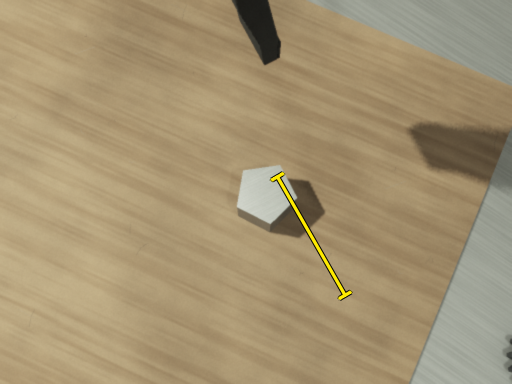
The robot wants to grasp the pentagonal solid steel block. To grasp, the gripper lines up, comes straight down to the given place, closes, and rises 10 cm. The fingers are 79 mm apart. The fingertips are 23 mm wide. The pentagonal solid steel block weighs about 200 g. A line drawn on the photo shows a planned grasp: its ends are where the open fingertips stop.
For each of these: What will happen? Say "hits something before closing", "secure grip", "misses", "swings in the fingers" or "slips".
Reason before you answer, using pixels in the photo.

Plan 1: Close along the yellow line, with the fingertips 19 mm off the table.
Open fingertips: [277, 176] and [345, 295]
Way in: a finger hits the pentagonal solid steel block at [260, 180].
Answer: hits something before closing
